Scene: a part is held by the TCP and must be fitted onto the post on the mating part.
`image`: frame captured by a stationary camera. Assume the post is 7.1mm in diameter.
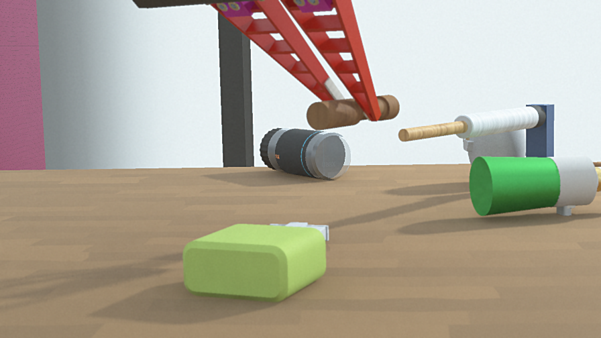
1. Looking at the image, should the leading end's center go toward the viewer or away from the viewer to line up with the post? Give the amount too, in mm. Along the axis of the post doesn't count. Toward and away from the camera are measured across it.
Away, 1.7 mm

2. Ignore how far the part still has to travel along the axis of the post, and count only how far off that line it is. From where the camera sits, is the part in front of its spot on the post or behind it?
in front

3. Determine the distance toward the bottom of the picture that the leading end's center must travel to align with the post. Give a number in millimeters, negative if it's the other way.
15.5

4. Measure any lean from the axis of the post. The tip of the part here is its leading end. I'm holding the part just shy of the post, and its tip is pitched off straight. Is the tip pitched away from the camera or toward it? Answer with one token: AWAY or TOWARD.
AWAY

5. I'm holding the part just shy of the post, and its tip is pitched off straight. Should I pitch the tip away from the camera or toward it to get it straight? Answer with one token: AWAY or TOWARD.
TOWARD
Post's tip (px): (403, 135)
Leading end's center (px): (389, 107)
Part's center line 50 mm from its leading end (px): (337, 113)
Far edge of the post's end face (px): (398, 135)
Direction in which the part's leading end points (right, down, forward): [0.56, -0.11, 0.82]
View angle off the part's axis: 30 degrees
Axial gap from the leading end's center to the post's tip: 12.1 mm
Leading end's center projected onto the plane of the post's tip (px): (402, 105)
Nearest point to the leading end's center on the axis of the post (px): (390, 137)
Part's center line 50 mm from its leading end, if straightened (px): (327, 113)
